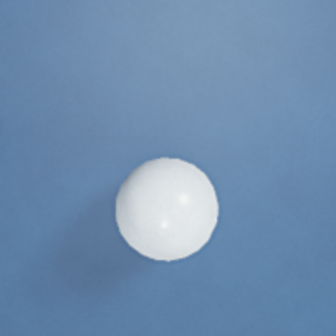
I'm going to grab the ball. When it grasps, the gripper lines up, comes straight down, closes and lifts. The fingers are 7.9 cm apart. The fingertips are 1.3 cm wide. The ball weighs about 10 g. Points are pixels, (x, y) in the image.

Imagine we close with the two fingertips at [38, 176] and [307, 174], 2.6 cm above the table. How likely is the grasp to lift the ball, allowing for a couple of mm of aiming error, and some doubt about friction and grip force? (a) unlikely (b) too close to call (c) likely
a
